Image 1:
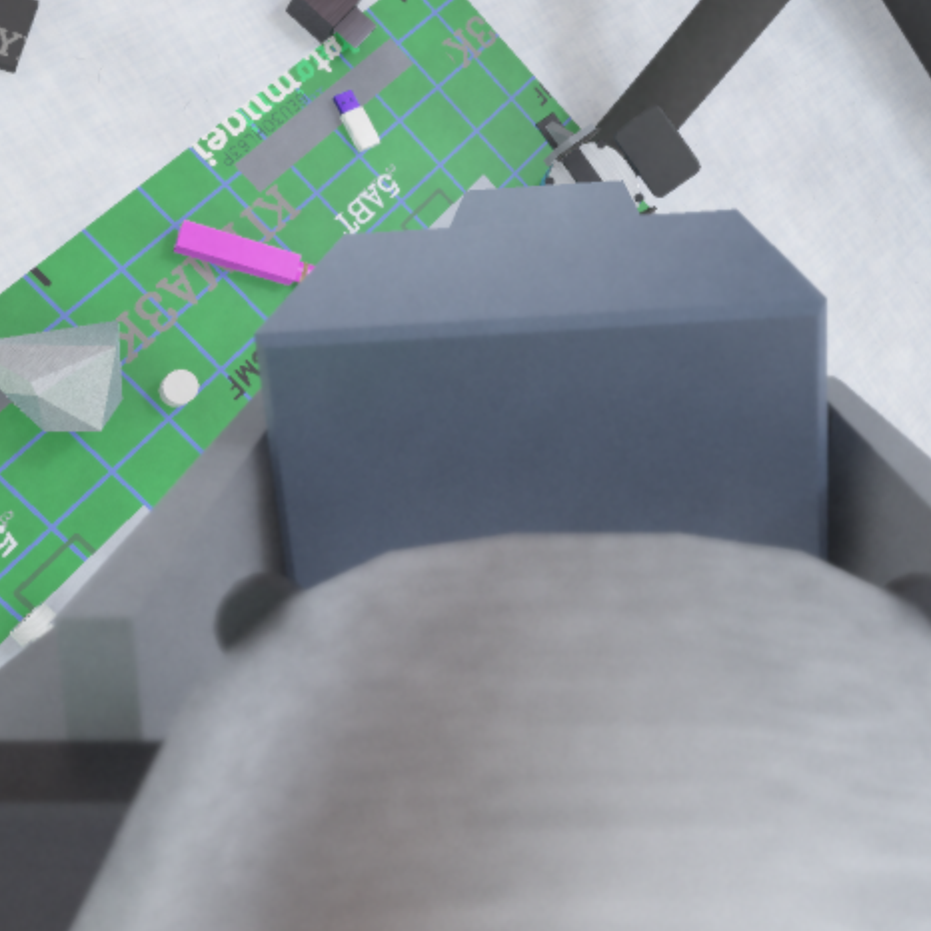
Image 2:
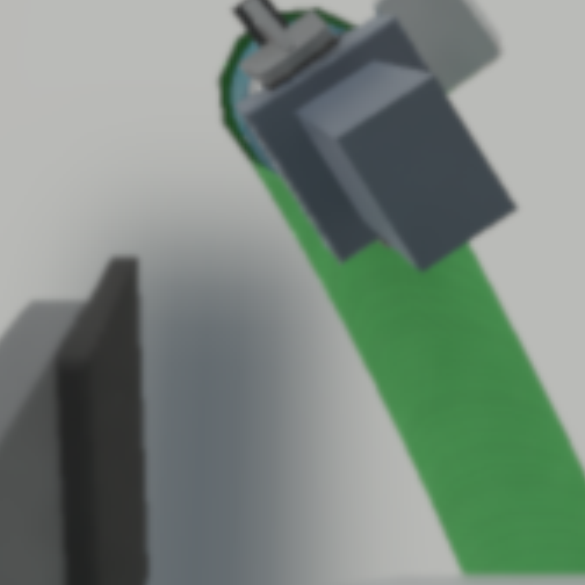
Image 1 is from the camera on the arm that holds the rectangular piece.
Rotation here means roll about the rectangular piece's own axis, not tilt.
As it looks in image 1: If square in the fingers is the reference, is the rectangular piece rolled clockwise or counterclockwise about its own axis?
counterclockwise
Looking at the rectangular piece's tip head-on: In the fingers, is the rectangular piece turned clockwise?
yes
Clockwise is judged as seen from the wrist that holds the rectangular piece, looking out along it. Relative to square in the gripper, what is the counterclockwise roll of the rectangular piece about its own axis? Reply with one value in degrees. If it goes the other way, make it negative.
4
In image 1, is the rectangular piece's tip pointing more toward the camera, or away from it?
away
